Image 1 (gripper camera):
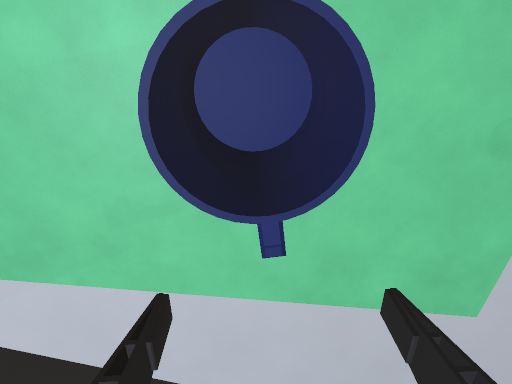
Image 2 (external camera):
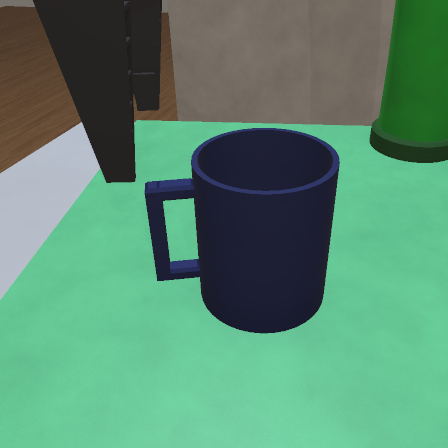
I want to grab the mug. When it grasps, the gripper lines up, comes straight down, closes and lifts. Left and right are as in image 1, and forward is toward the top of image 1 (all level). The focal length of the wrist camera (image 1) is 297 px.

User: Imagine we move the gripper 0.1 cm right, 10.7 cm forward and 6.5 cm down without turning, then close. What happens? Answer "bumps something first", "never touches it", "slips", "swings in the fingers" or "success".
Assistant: slips
